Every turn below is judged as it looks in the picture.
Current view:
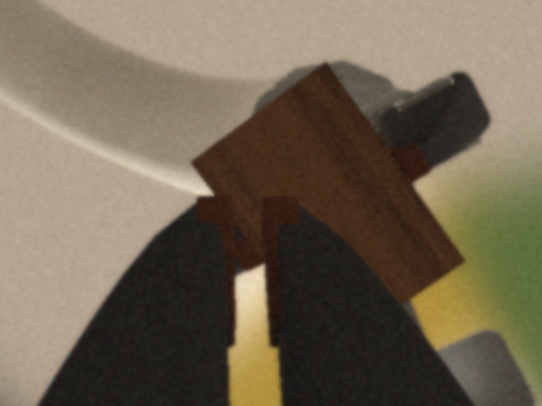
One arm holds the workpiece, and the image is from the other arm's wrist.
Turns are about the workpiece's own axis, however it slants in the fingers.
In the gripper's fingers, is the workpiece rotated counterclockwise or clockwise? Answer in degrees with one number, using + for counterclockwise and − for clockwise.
7
